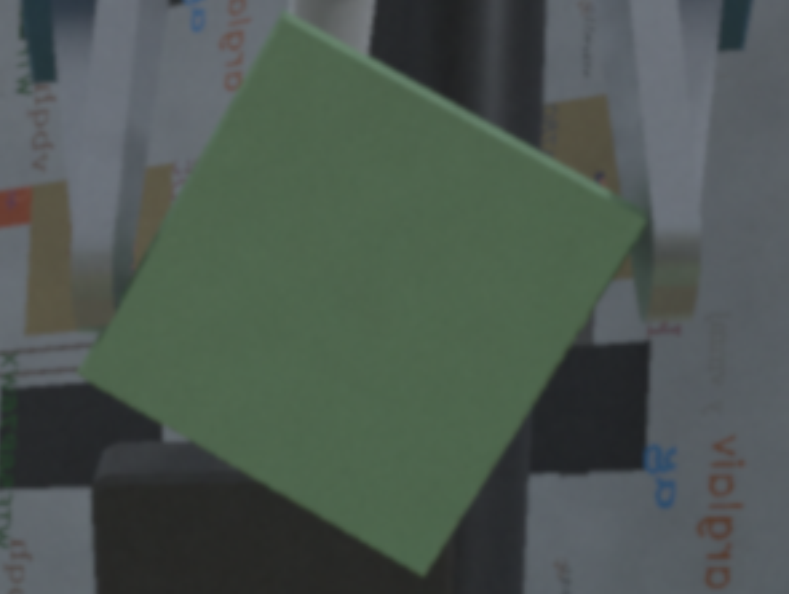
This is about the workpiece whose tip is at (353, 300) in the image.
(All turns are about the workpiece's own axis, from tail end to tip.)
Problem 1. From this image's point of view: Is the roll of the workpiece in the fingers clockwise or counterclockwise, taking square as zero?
clockwise

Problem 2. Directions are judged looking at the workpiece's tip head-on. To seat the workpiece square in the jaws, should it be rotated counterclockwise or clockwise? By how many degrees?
counterclockwise, 31°

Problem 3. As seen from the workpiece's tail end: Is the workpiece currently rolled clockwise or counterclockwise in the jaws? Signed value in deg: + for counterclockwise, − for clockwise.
31
